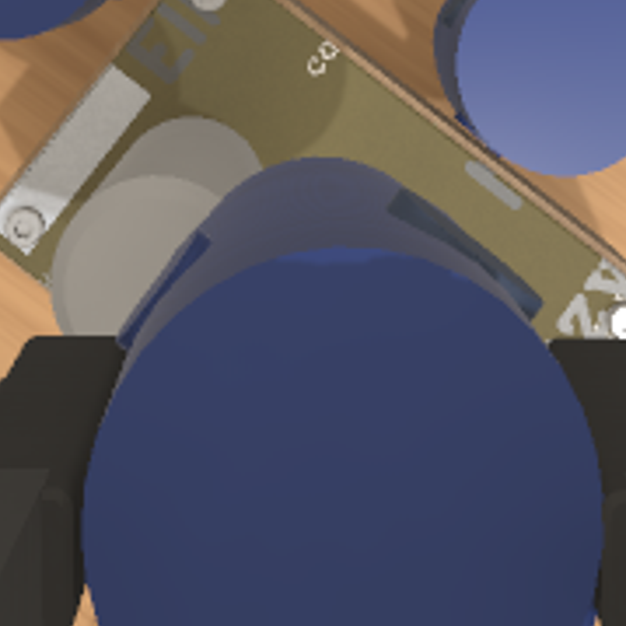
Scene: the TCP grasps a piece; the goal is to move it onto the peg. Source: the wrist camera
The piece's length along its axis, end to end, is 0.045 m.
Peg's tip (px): (152, 287)
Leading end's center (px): (319, 296)
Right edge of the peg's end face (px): (238, 300)
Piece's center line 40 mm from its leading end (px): (340, 478)
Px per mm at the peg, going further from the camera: 9.3
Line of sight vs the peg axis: 18°
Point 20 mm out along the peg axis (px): (124, 353)
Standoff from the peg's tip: 5 mm
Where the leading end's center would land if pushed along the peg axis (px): (318, 281)
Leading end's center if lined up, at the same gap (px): (145, 302)
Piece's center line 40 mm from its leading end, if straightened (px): (336, 478)
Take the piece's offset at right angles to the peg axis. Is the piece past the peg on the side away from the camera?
No
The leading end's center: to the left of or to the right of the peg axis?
Right
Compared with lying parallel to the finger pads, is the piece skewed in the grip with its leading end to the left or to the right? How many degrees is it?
Left, 3°
